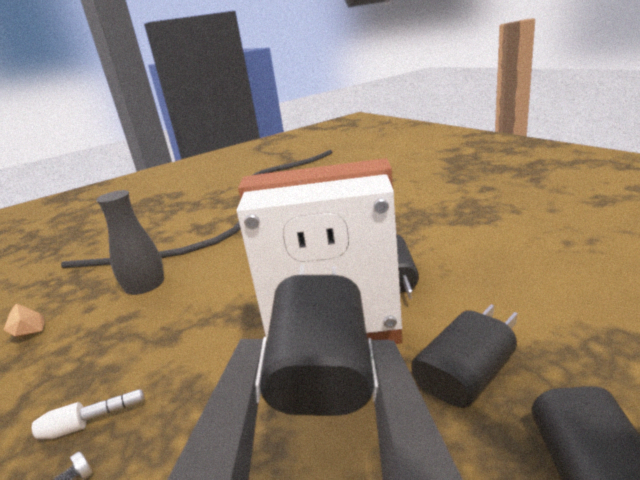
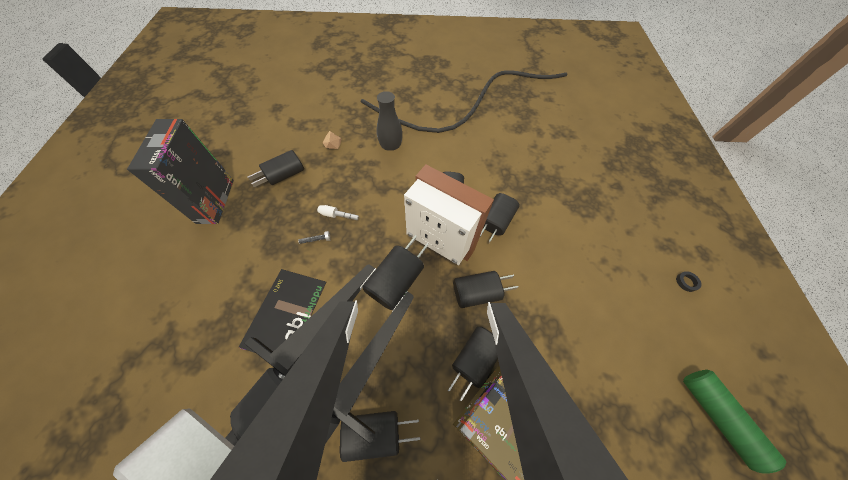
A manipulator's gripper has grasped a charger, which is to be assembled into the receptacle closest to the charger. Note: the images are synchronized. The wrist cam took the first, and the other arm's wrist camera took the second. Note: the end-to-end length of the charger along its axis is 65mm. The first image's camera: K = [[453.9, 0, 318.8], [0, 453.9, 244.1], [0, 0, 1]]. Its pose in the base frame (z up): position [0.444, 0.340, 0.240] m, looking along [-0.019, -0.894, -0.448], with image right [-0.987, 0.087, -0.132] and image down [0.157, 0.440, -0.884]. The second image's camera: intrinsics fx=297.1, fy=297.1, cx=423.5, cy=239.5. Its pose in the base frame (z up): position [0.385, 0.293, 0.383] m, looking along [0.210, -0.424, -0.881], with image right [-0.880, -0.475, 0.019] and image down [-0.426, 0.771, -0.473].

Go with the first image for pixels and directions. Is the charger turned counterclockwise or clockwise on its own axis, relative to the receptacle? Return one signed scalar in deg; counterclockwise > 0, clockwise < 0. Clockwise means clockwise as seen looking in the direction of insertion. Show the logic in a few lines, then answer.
Across its leading end, its midline runs from (300, 271) to (335, 272)
Matched to the receptacle, that would run from (300, 274) to (335, 270)
So it's rolled about 8° clockwise
=> -8

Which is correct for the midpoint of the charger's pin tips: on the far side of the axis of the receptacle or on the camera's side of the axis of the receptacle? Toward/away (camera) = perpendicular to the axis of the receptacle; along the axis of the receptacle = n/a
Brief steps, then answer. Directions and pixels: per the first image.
The first image: leading end at (317, 272), receptacle at (316, 238)
The second image: leading end at (421, 240), receptacle at (433, 222)
Let g be the gap along the axis, d the offset away from the first image's camera, and s the offset to the right in the first image
s ≈ 1.0 mm
In the first image it looks 13.6 mm out along the axis: 0.44 g + 0.9 d - 0.01 s = 13.6
In the second image it looks 19.3 mm out along the axis: 0.89 g + 0.46 d - 0.06 s = 19.3
Solving: g = 18.6 mm, d = 6.0 mm
=> Far side

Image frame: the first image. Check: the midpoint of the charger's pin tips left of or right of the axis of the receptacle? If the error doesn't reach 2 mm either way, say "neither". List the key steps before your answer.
Leading end at (317, 272), receptacle at (316, 238)
Gap along the axis ≈ 18.7 mm
Pushed straight in, it lands at (318, 250)
Its miss has a component of 2.3 px right
Scale that way ≈ 2.29 px/mm
Offset = 2.3 / 2.29 = 1.0 mm
=> neither
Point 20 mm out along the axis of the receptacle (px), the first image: (315, 260)
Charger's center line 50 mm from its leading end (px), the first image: (317, 355)
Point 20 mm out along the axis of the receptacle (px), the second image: (420, 238)
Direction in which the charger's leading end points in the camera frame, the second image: [0.55, -0.73, 0.40]
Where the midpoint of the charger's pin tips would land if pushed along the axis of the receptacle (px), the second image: (432, 225)
